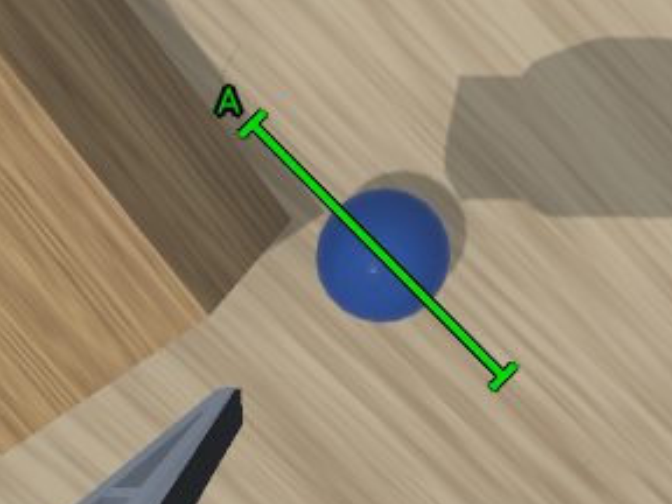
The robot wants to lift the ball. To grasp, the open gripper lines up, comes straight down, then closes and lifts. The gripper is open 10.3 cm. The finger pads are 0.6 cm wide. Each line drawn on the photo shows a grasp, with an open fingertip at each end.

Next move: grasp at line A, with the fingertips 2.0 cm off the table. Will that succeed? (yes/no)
yes
